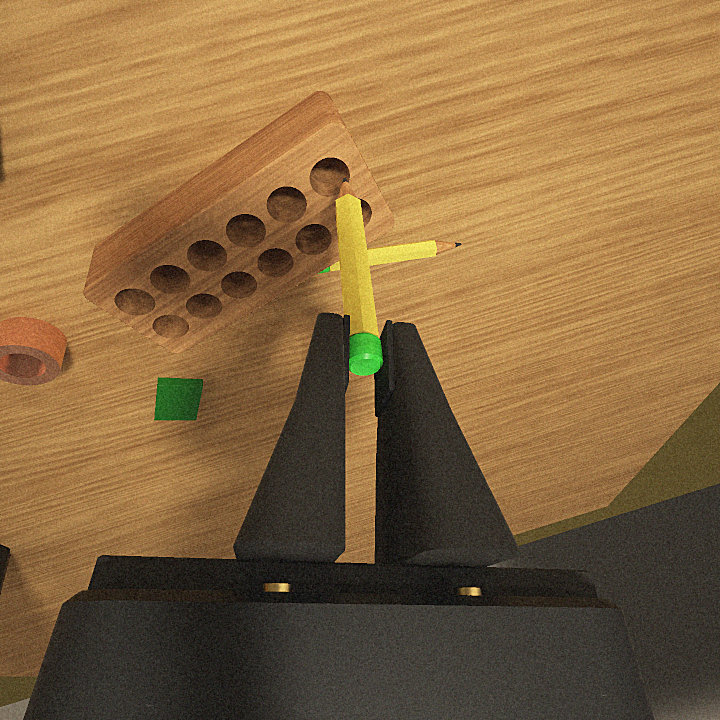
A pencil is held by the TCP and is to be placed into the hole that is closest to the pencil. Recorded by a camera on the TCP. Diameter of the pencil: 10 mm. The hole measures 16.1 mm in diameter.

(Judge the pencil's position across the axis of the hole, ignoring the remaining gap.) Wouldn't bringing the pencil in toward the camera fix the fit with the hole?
No
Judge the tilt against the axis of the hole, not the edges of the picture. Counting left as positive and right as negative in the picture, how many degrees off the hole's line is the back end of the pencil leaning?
10°
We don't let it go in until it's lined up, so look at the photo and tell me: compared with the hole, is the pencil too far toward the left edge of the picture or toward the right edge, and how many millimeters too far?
Toward the right edge, 5 mm
